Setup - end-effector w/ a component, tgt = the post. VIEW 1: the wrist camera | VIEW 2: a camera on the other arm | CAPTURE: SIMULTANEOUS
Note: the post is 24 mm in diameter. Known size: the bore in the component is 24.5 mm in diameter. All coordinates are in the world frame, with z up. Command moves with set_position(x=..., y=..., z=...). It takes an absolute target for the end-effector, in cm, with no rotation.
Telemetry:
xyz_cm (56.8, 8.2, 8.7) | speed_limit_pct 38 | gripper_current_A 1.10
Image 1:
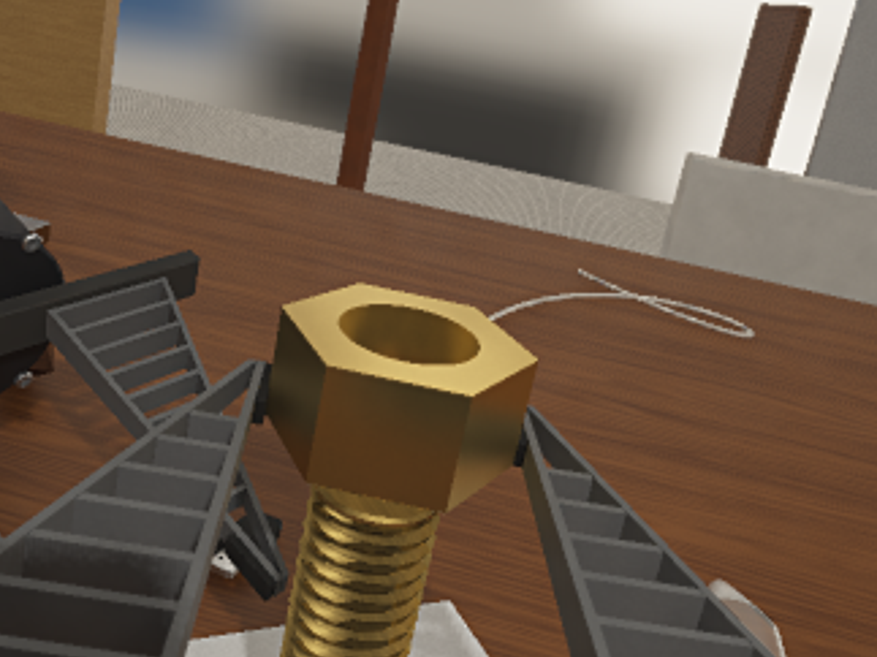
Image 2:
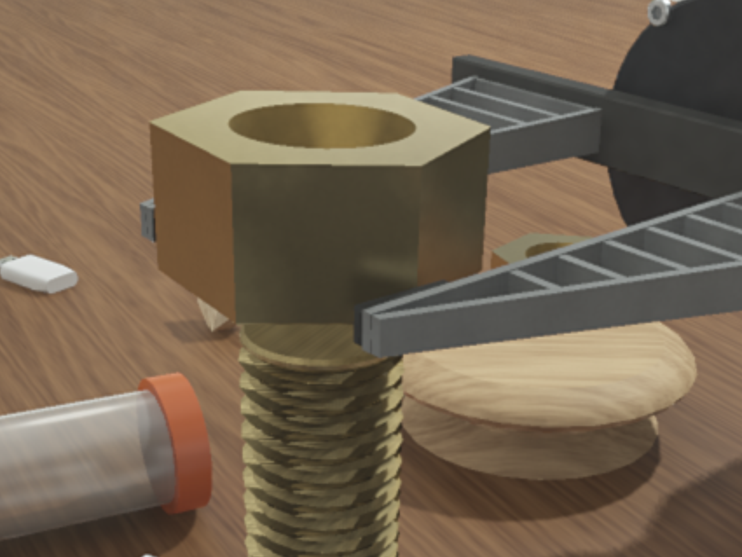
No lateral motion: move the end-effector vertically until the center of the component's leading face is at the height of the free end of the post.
set_position(x=56.8, y=8.2, z=7.9)

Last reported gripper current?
1.10 A
